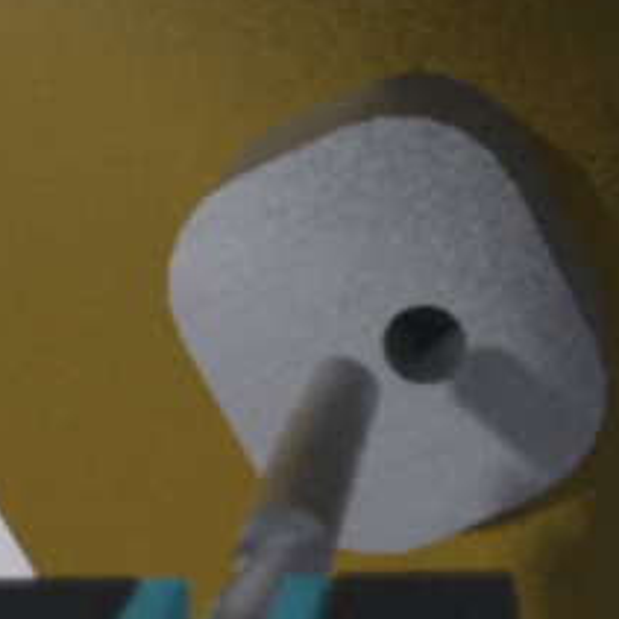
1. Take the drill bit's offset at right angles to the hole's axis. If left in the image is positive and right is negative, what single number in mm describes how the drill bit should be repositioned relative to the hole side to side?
-5 mm

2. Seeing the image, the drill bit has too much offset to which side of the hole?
The left

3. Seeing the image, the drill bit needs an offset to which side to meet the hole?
The right

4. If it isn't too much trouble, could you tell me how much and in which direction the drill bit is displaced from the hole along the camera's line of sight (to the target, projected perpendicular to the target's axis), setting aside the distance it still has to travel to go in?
3 mm toward the camera

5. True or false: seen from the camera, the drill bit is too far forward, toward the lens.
True
